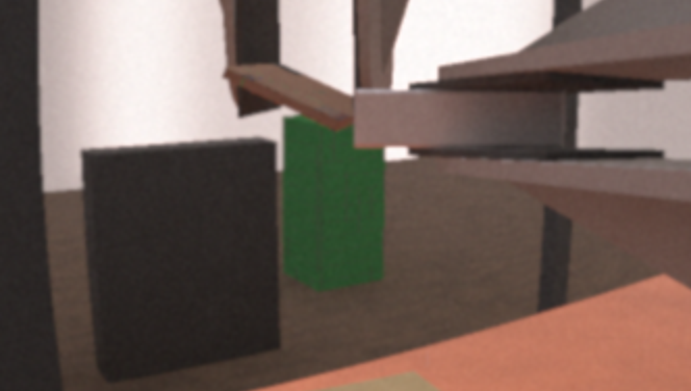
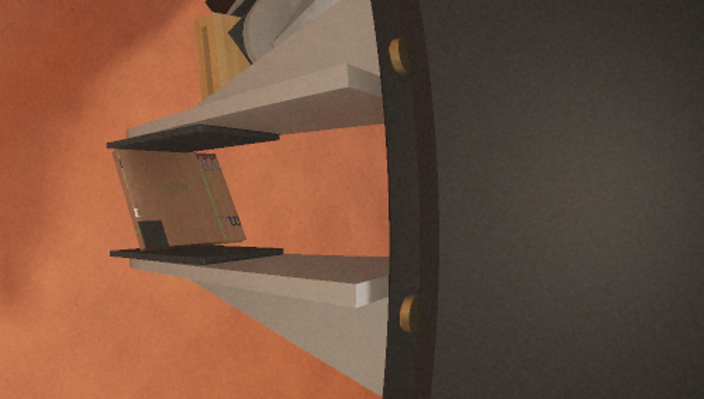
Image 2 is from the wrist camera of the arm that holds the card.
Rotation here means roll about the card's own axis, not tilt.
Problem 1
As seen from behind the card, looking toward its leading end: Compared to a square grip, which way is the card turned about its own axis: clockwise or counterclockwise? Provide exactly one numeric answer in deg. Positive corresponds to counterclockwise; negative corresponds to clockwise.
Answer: 24
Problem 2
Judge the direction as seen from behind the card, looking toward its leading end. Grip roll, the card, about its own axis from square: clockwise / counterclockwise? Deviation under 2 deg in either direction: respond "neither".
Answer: counterclockwise
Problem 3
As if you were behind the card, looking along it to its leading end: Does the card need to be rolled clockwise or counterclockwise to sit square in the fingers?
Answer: clockwise
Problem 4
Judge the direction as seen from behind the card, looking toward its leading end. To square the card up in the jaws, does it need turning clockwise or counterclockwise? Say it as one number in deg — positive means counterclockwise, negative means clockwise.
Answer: -24
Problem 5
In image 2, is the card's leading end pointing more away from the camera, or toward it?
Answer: away
